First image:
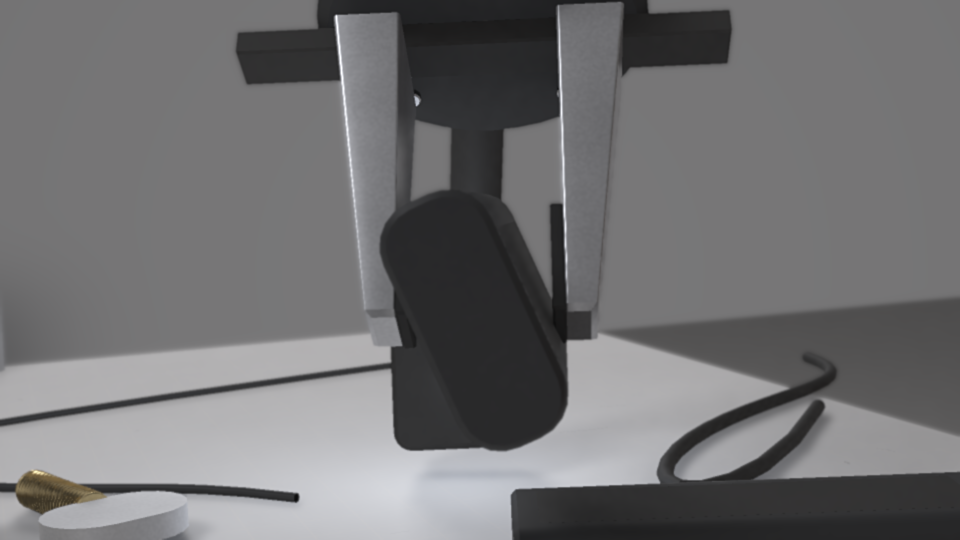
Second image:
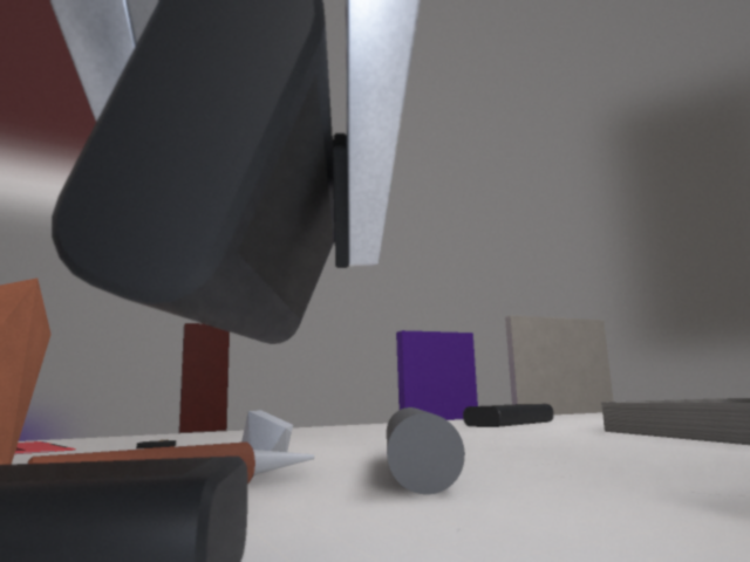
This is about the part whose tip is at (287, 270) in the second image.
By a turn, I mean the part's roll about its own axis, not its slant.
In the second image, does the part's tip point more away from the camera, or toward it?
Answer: away

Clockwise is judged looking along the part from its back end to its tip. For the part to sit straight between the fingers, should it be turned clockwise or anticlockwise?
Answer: anticlockwise
